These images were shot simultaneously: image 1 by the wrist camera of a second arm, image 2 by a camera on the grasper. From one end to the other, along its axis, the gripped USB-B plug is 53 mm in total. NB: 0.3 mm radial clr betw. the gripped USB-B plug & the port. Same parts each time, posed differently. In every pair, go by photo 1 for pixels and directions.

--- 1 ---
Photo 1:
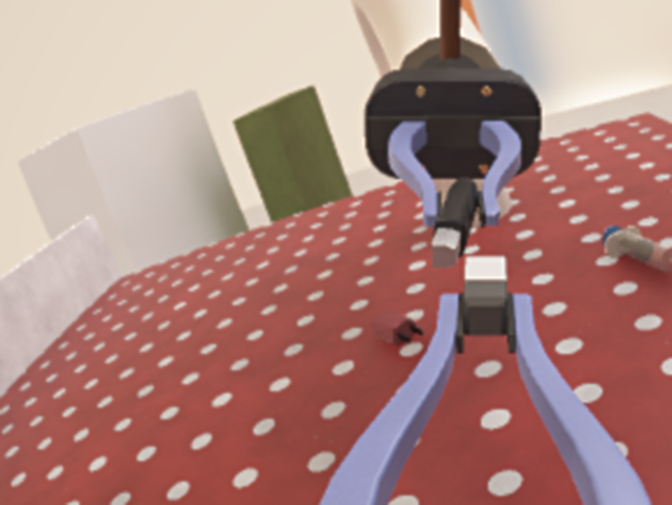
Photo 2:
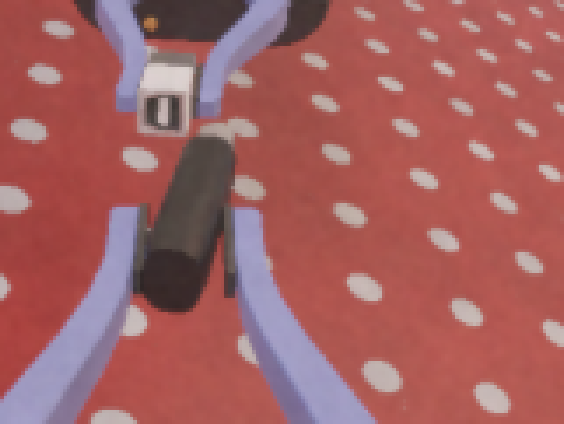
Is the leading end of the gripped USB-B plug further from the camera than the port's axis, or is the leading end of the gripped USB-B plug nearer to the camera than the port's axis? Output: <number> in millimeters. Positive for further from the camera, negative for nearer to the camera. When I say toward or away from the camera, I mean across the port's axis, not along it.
1.1
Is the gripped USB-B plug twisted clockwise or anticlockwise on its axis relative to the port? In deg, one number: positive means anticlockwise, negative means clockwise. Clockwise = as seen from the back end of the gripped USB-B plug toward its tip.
1
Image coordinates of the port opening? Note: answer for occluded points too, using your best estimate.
x=485, y=274
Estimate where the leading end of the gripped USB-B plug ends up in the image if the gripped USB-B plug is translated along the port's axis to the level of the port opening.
x=441, y=274

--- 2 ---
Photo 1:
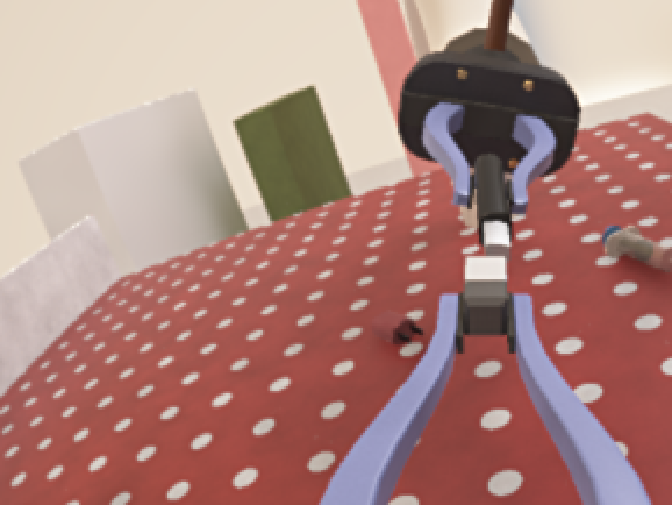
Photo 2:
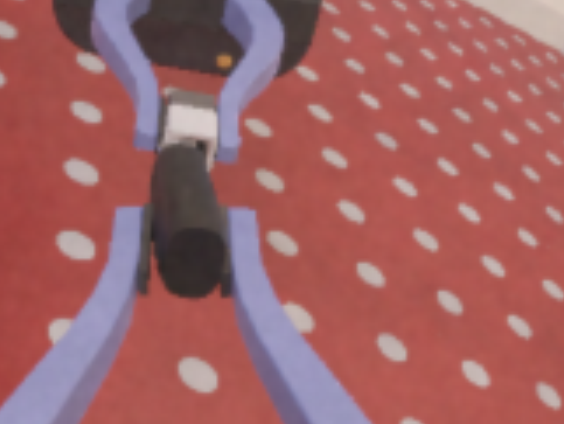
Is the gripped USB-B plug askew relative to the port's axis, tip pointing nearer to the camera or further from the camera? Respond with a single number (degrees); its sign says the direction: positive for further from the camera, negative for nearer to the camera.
9
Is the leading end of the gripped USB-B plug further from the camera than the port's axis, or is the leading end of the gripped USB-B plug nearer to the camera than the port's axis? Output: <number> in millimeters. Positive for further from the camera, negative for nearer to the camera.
-2.6
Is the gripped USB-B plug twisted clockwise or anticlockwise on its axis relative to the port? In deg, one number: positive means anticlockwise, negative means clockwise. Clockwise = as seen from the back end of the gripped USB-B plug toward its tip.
-2
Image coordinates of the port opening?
x=485, y=274
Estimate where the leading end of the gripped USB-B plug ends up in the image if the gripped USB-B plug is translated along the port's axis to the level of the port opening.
x=498, y=266

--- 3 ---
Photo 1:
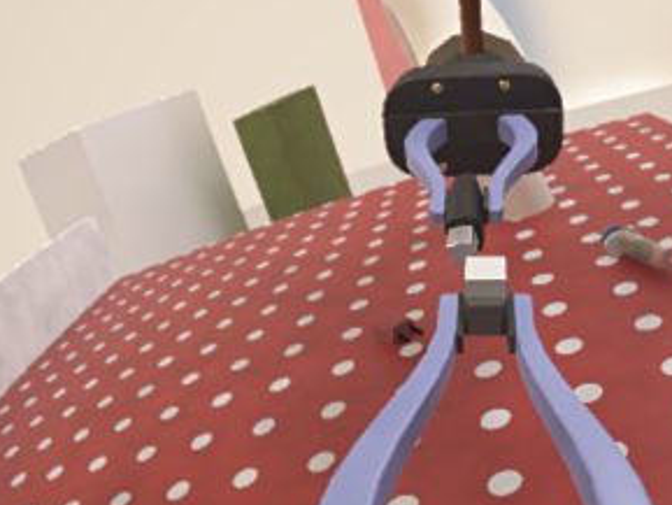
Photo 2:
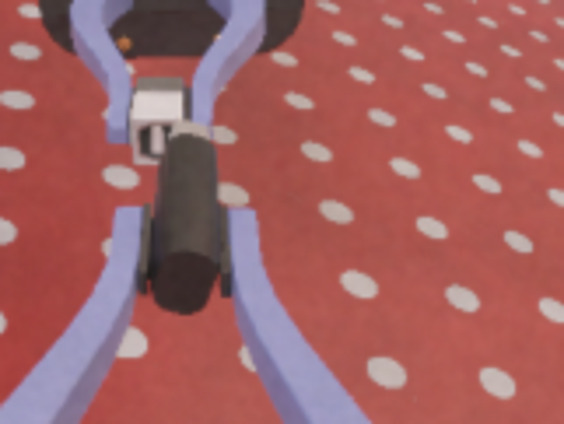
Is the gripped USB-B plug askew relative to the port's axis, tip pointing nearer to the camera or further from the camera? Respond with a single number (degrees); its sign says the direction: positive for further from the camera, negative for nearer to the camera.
0
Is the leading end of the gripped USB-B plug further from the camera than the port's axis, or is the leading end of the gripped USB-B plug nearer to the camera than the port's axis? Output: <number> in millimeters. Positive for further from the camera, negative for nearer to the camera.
-3.3
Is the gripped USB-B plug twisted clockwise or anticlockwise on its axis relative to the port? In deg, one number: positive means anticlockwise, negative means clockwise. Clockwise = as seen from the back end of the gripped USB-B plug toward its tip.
-18
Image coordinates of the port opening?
x=485, y=274
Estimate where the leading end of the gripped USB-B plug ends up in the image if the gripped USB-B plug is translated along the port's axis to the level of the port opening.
x=462, y=263

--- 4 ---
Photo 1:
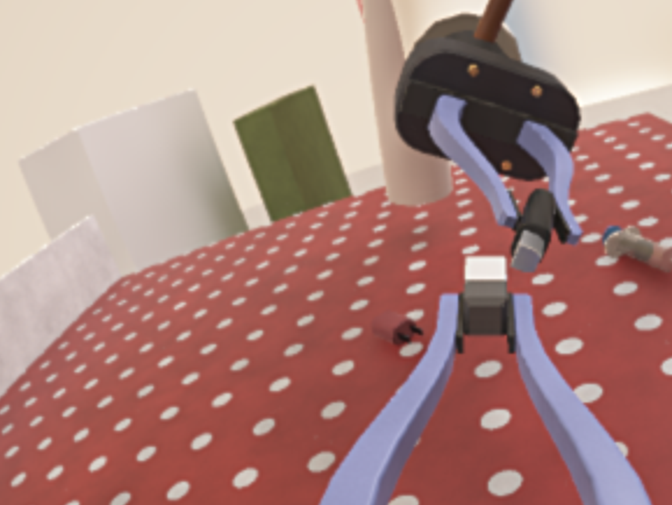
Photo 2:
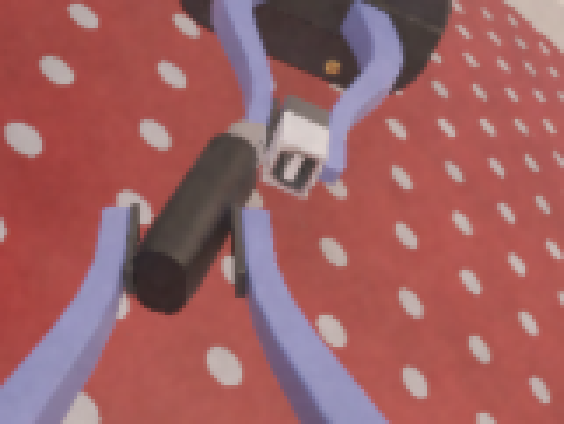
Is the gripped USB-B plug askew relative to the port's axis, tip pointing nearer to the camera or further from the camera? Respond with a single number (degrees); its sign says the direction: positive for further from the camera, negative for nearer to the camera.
-5
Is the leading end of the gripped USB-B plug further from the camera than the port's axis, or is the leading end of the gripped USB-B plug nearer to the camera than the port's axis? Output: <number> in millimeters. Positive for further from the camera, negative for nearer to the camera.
-2.9
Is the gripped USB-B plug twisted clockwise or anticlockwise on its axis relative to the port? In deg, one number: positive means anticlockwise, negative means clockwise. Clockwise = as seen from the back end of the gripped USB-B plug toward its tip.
20
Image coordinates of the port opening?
x=485, y=274
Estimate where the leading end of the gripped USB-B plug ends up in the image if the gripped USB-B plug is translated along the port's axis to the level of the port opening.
x=526, y=262

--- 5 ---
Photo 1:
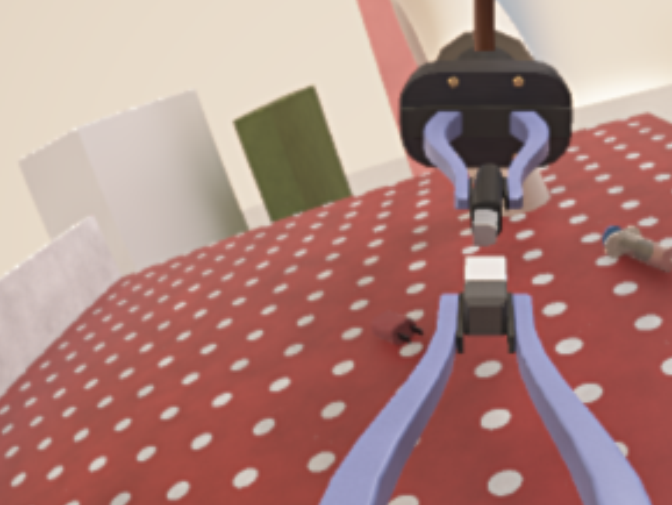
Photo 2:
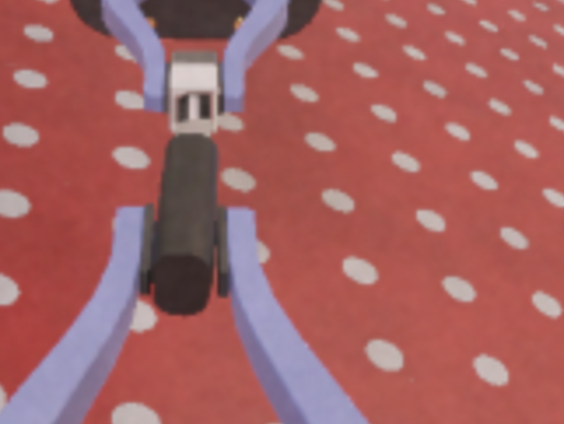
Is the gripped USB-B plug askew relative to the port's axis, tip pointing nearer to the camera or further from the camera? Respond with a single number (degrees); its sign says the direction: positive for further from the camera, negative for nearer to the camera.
-1
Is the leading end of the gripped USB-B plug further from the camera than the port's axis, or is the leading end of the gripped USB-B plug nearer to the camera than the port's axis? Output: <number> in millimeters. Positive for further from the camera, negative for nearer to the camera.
-3.1
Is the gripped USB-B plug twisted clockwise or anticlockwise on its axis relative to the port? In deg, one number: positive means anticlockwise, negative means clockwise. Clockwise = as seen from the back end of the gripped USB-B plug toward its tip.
0
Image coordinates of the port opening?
x=485, y=274
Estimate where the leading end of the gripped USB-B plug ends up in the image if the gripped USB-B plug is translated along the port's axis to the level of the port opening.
x=485, y=264

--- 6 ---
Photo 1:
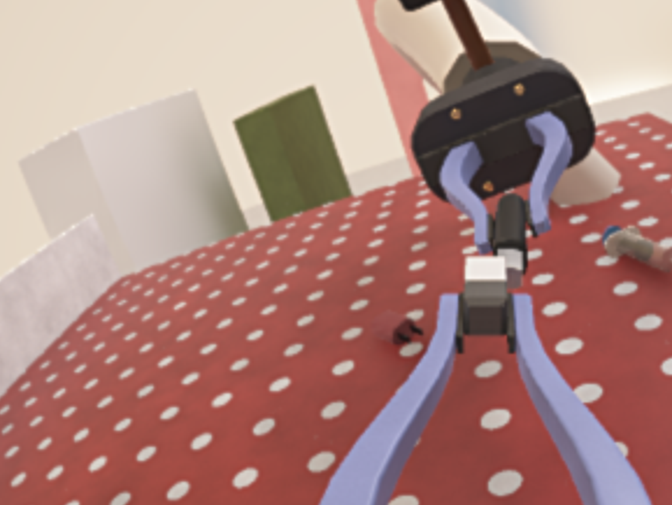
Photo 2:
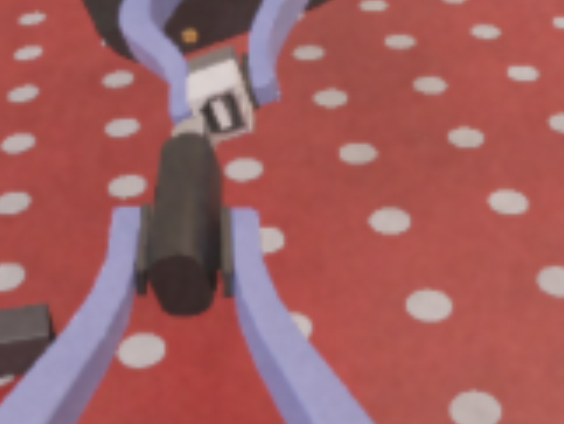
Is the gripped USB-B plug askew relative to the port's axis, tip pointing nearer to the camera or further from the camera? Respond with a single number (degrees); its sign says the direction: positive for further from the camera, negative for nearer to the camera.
-1
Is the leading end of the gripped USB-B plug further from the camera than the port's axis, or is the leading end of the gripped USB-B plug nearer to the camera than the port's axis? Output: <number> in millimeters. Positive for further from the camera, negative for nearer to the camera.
2.0
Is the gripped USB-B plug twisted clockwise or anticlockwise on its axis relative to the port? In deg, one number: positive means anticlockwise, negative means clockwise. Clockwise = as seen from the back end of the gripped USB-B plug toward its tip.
-2
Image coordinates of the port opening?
x=485, y=274
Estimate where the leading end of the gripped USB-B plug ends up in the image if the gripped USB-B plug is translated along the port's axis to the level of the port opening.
x=509, y=279
